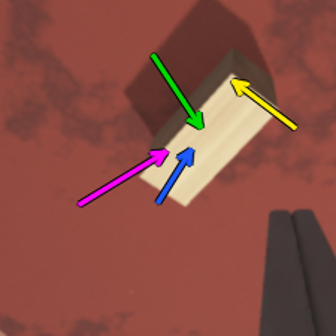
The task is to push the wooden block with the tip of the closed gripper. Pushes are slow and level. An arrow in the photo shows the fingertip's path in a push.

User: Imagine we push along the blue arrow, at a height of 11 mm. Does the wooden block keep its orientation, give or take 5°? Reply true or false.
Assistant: true
